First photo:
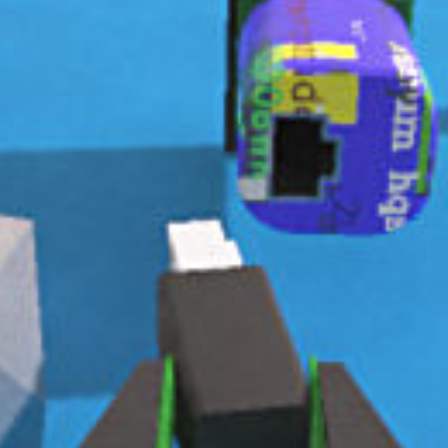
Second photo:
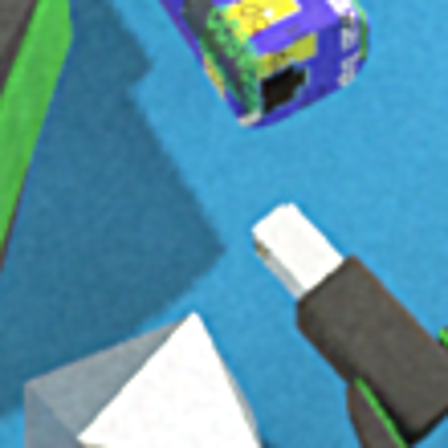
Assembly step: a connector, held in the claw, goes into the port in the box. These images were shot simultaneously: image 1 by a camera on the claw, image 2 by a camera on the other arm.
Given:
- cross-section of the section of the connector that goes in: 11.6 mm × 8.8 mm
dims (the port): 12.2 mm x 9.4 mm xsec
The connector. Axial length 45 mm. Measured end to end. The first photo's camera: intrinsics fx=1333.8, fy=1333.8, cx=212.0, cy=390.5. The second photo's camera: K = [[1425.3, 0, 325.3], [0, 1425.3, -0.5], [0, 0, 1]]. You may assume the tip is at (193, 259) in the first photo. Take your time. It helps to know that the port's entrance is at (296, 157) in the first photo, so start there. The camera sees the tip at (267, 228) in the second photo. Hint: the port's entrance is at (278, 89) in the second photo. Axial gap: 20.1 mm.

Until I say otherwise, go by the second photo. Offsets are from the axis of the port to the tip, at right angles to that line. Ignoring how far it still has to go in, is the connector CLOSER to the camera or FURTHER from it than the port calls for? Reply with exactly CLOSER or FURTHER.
FURTHER

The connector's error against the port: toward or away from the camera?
Away

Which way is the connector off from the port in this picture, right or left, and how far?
Left, 15.8 mm

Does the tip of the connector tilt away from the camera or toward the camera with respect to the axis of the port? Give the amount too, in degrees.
8° toward
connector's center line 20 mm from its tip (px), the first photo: (217, 338)
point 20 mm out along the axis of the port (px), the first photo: (301, 209)
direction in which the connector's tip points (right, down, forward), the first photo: [-0.16, -0.57, 0.80]
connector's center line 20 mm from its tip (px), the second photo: (342, 309)
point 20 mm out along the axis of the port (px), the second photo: (334, 170)
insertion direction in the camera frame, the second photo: [-0.52, -0.69, 0.50]
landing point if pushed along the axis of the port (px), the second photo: (214, 146)
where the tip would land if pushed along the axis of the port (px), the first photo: (198, 204)

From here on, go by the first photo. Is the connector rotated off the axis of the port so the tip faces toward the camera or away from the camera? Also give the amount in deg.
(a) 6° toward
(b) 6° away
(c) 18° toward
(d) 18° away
a

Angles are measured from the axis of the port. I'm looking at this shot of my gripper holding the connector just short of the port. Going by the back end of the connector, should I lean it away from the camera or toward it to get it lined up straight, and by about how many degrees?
Toward the camera, 6°
